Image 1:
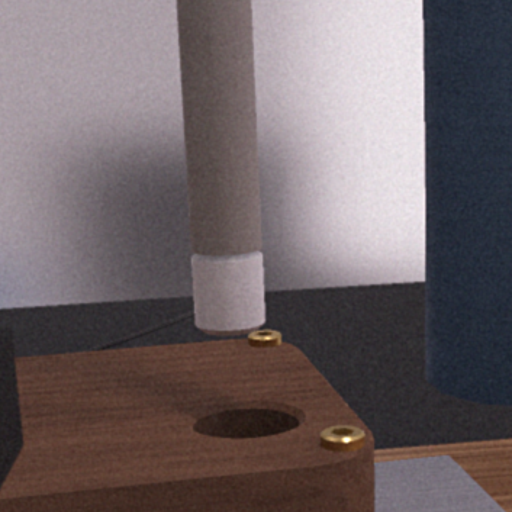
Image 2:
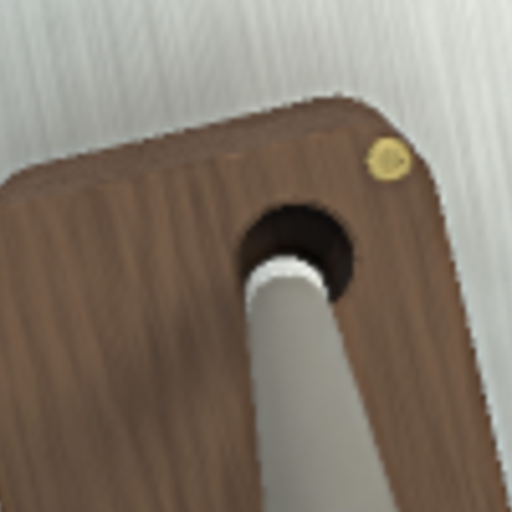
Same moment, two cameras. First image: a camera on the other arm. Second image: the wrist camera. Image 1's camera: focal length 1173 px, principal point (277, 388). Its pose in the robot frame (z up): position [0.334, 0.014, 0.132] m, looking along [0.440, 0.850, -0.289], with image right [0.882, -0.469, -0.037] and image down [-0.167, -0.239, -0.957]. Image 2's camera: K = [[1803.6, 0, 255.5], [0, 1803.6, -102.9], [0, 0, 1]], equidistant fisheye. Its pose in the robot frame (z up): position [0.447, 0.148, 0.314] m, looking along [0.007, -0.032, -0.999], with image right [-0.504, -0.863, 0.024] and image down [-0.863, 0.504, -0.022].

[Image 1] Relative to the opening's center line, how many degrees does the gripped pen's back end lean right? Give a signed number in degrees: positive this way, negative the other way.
0
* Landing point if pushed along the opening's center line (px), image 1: (234, 414)
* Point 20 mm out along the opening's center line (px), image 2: (304, 292)
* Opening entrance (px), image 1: (245, 418)
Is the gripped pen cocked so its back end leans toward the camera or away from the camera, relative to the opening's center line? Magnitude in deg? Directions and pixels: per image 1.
0 deg
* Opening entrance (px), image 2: (296, 263)
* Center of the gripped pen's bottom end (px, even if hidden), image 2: (284, 295)
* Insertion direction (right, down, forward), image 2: [-0.02, 0.02, 1.00]
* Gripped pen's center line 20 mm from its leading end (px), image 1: (223, 189)
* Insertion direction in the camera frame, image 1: [0.04, 0.96, 0.29]
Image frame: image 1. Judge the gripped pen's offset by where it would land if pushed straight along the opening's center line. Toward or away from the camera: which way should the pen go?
Toward the camera
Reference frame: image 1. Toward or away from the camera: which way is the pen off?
Away from the camera
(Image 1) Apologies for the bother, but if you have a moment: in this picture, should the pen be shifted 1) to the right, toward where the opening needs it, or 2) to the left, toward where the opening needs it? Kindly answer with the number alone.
1
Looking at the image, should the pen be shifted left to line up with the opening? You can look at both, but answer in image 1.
No
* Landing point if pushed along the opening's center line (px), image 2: (280, 276)
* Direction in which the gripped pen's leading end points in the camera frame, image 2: [-0.02, 0.02, 1.00]
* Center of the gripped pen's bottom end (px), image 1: (230, 328)
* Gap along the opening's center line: 13.0 mm
